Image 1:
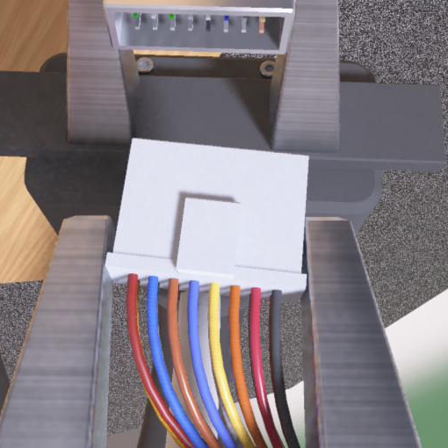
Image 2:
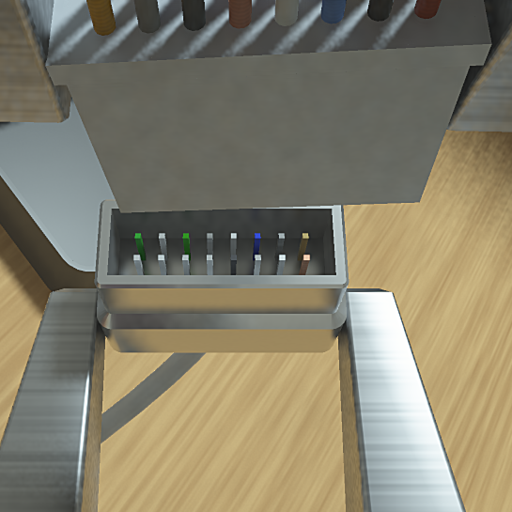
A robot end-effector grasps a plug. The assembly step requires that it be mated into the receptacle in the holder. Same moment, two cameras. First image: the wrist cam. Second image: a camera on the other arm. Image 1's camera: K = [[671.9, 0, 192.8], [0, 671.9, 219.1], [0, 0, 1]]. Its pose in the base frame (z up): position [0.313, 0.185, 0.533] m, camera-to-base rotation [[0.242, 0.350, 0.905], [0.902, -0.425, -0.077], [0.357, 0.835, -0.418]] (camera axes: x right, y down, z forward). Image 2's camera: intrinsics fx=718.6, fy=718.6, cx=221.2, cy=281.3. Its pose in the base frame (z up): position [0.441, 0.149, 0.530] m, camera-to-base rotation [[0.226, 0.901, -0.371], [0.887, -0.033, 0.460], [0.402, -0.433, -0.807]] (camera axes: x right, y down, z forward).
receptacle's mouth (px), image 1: (198, 31)
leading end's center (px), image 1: (219, 157)
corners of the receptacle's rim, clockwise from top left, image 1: (112, 12), (285, 17), (279, 50), (119, 45)
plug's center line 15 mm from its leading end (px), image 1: (209, 247)
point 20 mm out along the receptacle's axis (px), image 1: (193, 139)
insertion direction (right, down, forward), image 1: [0.05, -0.94, 0.35]
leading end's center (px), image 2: (267, 169)
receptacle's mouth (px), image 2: (221, 241)
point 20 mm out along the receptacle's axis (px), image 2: (221, 151)
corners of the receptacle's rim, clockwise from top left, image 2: (111, 208), (331, 208), (336, 275), (107, 275)
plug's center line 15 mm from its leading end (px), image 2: (264, 61)
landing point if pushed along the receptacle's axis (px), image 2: (256, 262)
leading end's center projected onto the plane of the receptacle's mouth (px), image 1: (223, 43)
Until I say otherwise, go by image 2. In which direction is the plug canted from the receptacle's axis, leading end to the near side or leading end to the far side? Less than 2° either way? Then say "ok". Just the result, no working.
ok
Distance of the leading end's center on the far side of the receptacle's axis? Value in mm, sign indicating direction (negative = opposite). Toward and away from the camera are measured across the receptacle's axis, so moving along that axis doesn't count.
-2.6
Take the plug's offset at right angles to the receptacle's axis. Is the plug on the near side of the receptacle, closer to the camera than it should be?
Yes
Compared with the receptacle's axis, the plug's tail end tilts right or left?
left
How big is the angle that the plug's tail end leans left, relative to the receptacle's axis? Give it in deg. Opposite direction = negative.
4
